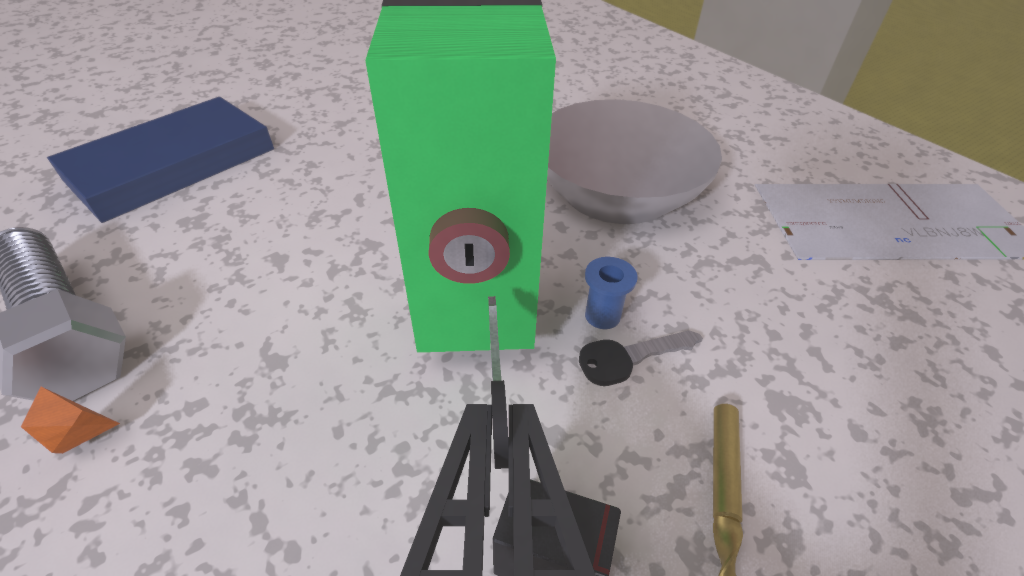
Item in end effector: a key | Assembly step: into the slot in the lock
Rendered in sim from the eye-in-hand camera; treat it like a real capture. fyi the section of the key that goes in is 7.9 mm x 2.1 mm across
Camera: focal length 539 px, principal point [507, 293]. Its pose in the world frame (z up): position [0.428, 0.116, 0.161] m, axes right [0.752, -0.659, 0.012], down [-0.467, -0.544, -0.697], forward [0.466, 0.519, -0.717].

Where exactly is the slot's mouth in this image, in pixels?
[469, 254]
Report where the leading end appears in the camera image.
[491, 299]
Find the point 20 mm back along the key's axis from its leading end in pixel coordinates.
[495, 355]
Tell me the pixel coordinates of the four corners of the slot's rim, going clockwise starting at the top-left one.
[464, 243], [473, 243], [474, 265], [465, 266]
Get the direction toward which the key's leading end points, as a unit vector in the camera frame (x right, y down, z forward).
[-0.06, -0.71, 0.70]
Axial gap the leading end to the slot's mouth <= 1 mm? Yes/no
no
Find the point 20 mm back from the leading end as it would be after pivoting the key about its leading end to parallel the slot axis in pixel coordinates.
[494, 356]
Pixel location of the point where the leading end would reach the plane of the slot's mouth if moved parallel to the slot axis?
[491, 285]
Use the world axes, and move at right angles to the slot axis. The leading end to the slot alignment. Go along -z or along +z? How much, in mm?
12 mm +z
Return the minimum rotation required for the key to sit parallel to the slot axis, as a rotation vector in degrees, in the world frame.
[0, 0, -1]
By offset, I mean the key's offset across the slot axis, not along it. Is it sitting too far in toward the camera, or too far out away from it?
Too far out away from it
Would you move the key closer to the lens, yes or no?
Yes
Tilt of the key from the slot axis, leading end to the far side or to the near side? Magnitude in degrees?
0°
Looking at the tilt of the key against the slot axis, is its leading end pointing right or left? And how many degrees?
1° left
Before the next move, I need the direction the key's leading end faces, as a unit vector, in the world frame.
[0.61, 0.79, -0.01]
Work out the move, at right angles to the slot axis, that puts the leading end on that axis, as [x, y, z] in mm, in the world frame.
[-4.6, 3.6, 12.0]
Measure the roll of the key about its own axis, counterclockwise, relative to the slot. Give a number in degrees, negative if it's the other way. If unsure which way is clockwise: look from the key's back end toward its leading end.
+1
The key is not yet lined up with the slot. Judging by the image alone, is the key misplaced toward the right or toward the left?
Toward the right
